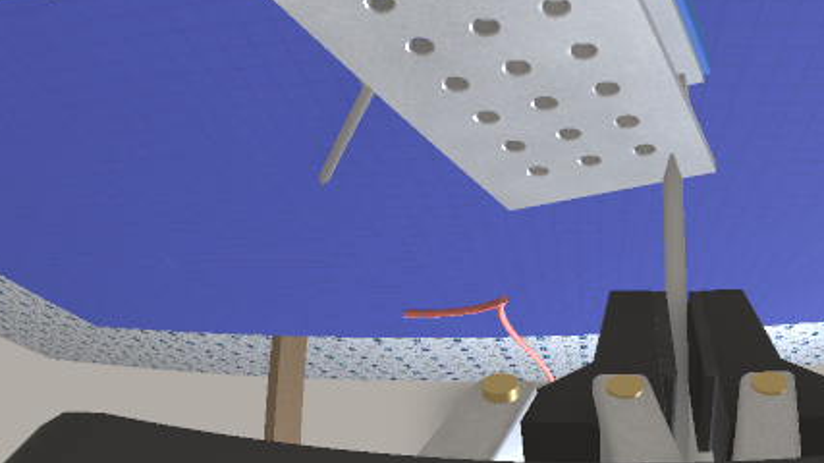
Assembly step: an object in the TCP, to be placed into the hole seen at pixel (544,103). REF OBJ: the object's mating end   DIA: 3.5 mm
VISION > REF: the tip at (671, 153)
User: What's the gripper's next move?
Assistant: Tilt the object's back end 3.3 degrees right, pivoting on its tip. Move the object 0.0221 m left and 0.0121 m towards the camera. Then push it straight in.
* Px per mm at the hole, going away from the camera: 3.2
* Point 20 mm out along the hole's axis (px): (544, 209)
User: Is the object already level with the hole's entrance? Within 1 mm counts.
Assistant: No
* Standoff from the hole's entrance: 0.0044 m
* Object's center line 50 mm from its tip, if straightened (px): (695, 430)
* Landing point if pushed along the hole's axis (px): (669, 133)
